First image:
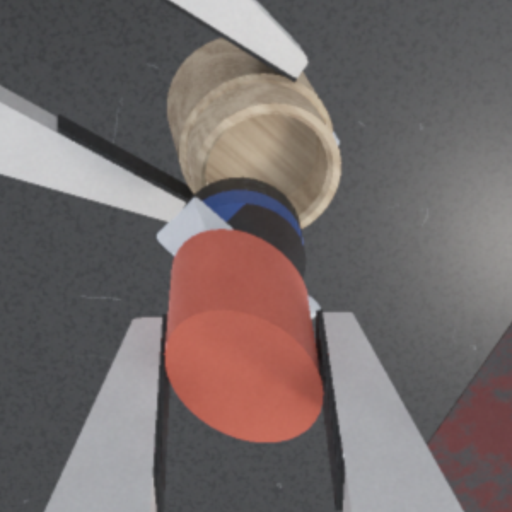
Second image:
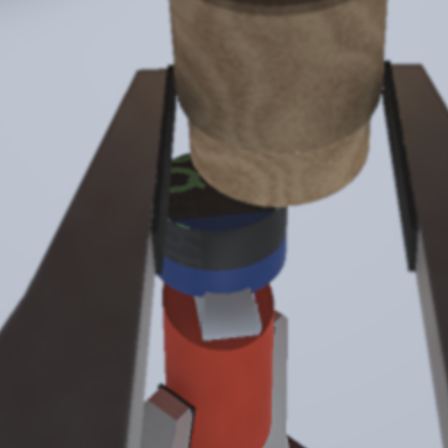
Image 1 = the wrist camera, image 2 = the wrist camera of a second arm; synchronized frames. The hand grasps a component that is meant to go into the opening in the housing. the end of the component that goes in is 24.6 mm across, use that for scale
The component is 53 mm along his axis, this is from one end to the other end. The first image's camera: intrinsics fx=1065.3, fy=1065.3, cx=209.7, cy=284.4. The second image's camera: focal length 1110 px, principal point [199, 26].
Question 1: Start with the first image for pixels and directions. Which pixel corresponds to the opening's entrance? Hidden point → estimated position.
[267, 174]

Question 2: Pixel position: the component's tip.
[238, 232]

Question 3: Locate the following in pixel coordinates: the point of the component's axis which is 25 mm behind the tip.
[241, 292]

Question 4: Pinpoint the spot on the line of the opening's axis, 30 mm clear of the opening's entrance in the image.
[298, 245]

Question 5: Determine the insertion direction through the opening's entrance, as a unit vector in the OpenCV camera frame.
[-0.14, -0.51, 0.85]

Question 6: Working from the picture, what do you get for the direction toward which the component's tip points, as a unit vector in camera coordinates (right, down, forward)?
[0.01, -0.46, 0.89]

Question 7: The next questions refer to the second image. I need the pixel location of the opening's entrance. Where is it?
[278, 141]

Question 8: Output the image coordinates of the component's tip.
[216, 187]

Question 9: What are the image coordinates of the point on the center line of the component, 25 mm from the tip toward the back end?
[217, 299]

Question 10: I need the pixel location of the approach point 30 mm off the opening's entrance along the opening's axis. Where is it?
[280, 262]

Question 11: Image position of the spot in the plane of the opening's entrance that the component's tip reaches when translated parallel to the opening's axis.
[214, 148]

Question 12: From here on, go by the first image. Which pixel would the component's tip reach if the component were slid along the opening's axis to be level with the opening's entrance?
[231, 212]

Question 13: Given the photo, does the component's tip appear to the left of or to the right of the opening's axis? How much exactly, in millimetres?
9.6 mm left

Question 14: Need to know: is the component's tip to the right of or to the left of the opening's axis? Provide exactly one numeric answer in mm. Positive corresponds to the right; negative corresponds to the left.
-9.6

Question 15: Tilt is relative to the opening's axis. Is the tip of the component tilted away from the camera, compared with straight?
Yes

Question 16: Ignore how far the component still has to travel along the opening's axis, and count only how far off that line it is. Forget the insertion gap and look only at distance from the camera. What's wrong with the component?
Too far from the camera.

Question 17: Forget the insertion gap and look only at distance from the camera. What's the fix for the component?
Move it toward the camera.

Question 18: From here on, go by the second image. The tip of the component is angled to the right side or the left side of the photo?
It is angled to the right side.
